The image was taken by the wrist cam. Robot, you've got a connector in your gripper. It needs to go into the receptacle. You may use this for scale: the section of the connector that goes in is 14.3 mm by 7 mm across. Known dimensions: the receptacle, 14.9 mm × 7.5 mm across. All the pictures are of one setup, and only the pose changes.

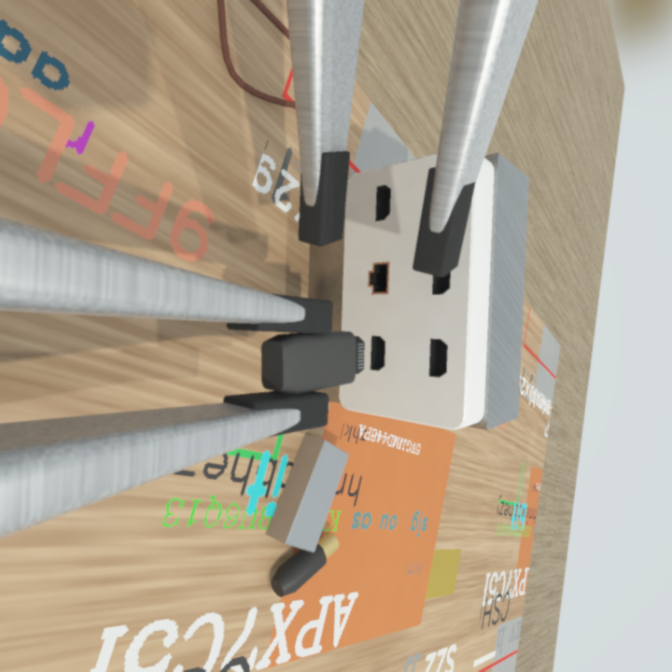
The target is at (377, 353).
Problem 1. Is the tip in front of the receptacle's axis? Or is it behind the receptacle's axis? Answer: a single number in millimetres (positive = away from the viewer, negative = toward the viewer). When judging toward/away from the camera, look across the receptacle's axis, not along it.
-6.4

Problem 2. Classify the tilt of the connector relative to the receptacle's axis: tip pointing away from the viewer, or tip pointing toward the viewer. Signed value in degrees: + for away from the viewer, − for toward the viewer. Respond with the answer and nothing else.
0
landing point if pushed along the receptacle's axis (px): (390, 353)
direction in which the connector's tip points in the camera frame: [0.66, -0.05, 0.75]

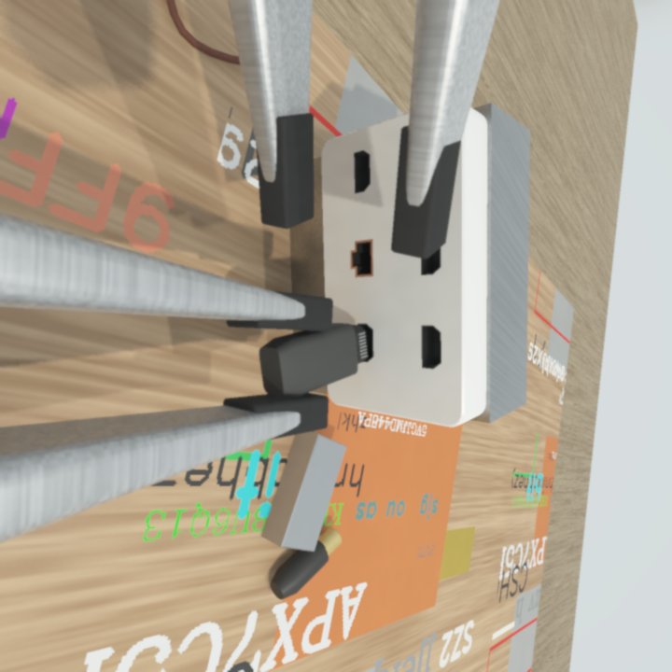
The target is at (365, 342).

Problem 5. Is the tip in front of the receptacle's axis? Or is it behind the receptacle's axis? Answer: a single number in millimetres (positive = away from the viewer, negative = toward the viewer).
0.0

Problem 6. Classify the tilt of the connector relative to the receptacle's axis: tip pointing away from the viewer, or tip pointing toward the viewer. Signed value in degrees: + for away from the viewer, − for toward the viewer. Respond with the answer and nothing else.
-3
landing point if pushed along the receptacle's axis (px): (365, 342)
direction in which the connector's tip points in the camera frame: [0.68, -0.19, 0.70]

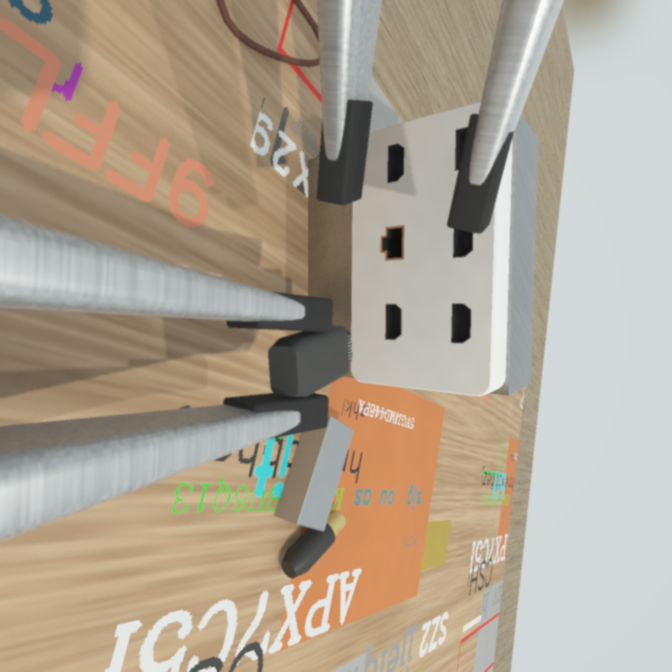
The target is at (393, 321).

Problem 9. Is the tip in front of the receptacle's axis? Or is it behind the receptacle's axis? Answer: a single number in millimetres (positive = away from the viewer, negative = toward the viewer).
10.9

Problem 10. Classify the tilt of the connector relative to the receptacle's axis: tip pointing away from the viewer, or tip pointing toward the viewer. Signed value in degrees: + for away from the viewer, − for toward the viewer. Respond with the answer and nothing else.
9
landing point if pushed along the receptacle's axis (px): (372, 343)
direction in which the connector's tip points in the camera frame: [0.45, -0.16, 0.88]

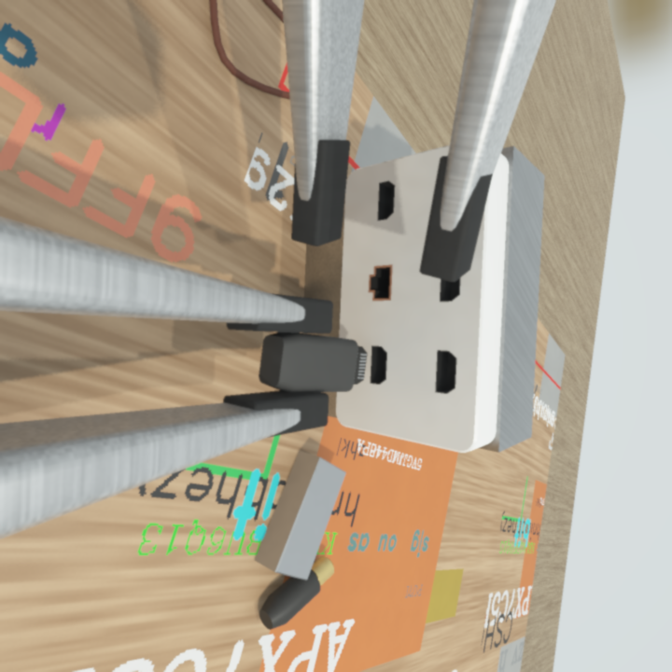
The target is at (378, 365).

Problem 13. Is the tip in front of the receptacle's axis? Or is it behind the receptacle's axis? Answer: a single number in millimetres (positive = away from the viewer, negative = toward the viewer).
3.2

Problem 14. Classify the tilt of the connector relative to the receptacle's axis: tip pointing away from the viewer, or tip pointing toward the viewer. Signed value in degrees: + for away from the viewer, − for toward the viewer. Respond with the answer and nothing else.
-2
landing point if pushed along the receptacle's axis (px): (372, 364)
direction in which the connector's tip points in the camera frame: [0.68, 0.08, 0.73]

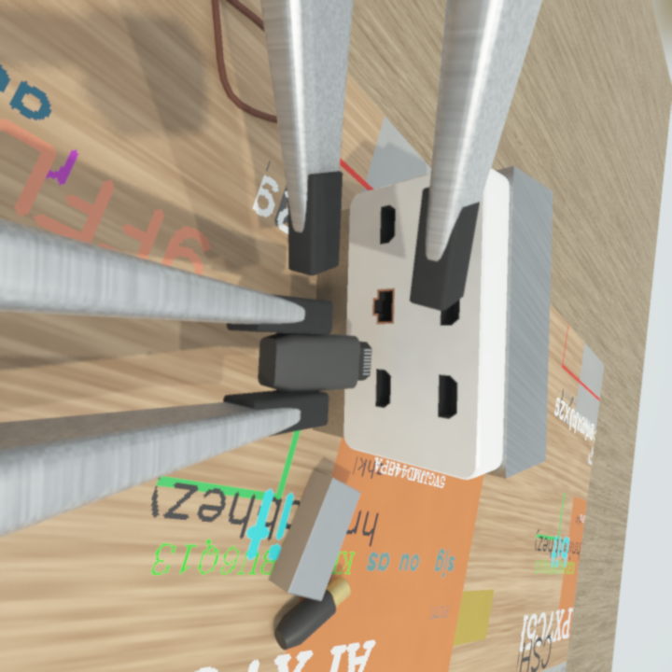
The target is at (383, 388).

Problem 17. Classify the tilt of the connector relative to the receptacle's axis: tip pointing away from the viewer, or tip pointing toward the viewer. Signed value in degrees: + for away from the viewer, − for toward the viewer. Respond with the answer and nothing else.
-4
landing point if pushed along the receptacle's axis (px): (382, 360)
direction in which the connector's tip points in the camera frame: [0.76, 0.03, 0.65]

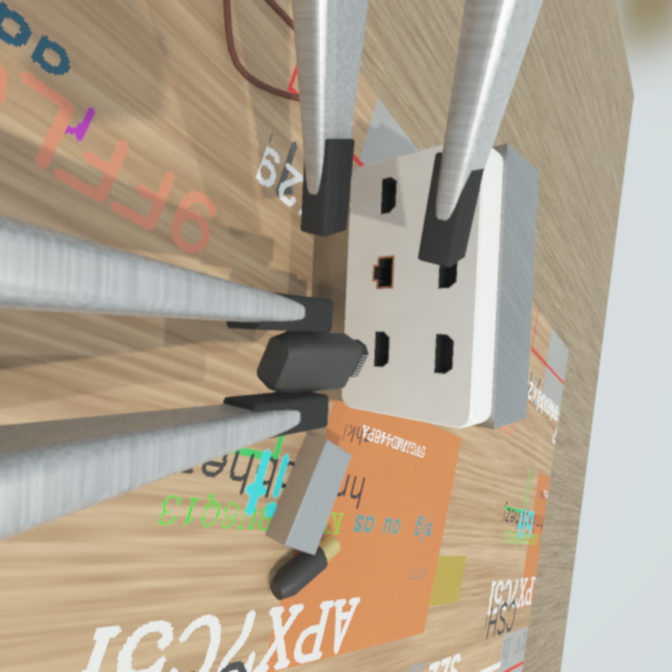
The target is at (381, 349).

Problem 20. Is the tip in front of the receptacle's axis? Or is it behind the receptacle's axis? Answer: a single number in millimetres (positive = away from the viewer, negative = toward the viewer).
-2.1

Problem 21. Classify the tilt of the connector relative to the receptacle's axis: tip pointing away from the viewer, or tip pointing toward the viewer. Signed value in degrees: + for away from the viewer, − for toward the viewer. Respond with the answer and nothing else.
1
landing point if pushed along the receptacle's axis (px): (386, 359)
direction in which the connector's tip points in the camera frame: [0.65, 0.02, 0.76]

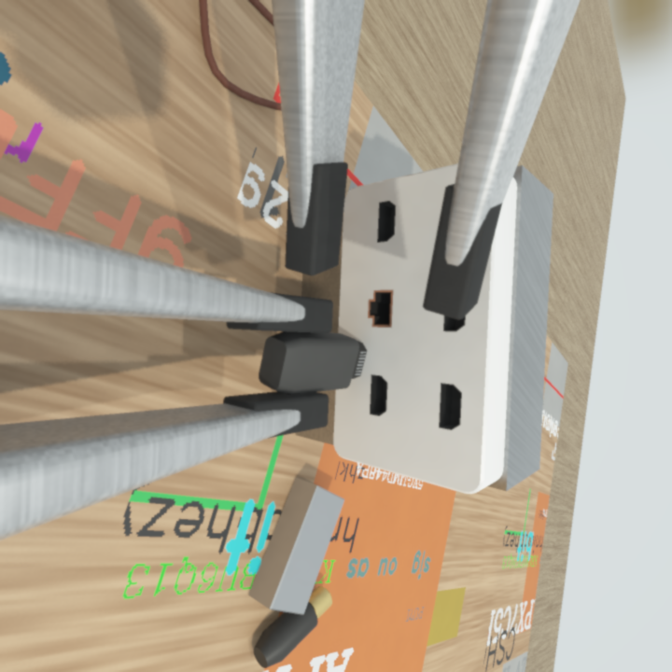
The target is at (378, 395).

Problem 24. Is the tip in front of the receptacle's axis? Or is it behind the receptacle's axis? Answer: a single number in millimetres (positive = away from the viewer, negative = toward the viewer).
7.8

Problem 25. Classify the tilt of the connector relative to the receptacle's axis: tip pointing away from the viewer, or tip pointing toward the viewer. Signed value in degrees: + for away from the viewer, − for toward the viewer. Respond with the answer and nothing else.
0
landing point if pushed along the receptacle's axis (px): (358, 360)
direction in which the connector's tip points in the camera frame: [0.65, 0.02, 0.76]

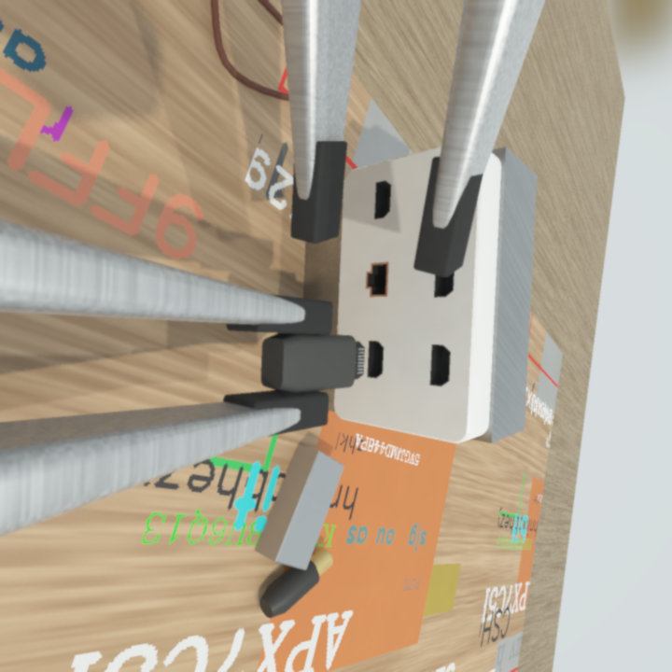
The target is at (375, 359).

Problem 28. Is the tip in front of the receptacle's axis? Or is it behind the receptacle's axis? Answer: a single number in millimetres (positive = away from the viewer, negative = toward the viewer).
0.0

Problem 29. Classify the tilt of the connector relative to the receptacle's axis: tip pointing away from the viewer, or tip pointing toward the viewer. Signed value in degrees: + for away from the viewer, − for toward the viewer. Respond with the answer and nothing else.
0
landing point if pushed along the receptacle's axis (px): (375, 359)
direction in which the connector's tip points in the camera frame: [0.65, 0.02, 0.76]
